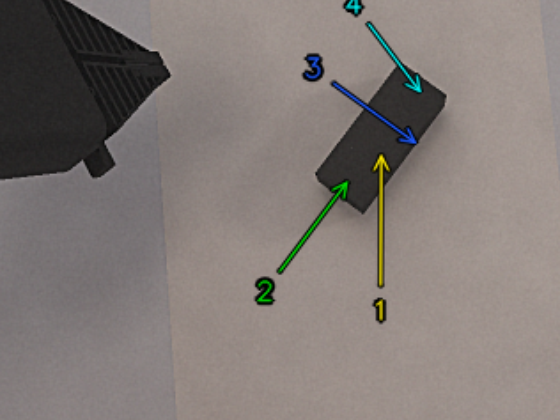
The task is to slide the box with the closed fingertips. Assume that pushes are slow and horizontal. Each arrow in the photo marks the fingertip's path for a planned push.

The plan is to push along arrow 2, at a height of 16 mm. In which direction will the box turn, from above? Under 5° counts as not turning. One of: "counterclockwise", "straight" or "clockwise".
straight
